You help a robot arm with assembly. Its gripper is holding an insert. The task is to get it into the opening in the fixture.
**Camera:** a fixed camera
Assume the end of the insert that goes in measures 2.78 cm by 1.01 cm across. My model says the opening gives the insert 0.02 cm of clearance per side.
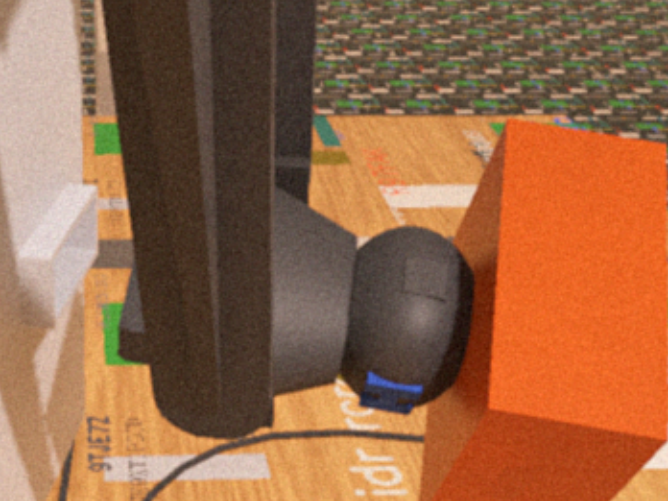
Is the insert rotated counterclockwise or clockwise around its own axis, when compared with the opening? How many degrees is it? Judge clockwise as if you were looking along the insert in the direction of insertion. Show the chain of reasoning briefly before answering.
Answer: Across its tip, its midline runs from (117, 340) to (148, 204)
Matched to the opening, that would run from (120, 307) to (145, 237)
So it's rolled about 31° counterclockwise
Answer: 31° counterclockwise

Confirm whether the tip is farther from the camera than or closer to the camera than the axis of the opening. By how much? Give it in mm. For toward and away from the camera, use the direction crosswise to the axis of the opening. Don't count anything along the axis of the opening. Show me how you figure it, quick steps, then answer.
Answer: Tip at (133, 270), opening at (76, 254)
Gap along the axis ≈ 11.2 mm
Pushed straight in, it lands at (66, 263)
Its miss has a component of 9.5 px closer to the camera
Scale that way ≈ 1.41 px/mm
Offset = 9.5 / 1.41 = 6.7 mm
Answer: 6.7 mm closer

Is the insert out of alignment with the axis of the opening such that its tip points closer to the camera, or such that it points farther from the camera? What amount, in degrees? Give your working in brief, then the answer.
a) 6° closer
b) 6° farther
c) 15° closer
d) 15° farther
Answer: If it were straight, the insert would be seen about 79° from end-on
It's seen about 85° from end-on
Its rear end leans 85 - 79 = 6° farther from the camera, so its tip points closer to the camera
Answer: a

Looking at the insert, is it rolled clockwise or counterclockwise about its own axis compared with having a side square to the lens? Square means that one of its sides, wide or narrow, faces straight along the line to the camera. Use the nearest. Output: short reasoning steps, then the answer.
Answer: Across its tip, its midline runs from (117, 340) to (148, 204)
Square to the camera, that would run from (119, 351) to (147, 189)
So it's rolled about 32° clockwise
Answer: Clockwise

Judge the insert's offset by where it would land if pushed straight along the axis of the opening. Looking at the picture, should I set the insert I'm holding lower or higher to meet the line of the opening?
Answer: higher

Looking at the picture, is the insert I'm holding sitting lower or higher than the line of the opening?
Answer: lower

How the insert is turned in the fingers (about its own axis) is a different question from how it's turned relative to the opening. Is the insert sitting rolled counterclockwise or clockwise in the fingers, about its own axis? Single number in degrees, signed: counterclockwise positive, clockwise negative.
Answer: 13

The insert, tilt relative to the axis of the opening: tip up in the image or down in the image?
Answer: Up

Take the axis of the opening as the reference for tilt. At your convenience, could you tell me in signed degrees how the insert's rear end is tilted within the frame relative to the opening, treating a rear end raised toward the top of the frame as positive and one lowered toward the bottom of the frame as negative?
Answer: -4°
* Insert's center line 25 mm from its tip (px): (286, 297)
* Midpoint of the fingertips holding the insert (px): (239, 315)
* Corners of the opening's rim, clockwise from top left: (95, 195), (96, 249), (55, 319), (53, 260)
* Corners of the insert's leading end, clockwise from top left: (149, 187), (147, 221), (117, 355), (118, 325)
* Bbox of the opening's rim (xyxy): [53, 195, 96, 319]
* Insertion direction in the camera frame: [-0.98, -0.11, 0.15]
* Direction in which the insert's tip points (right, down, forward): [-0.98, -0.18, 0.05]
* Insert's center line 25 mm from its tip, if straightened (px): (288, 286)
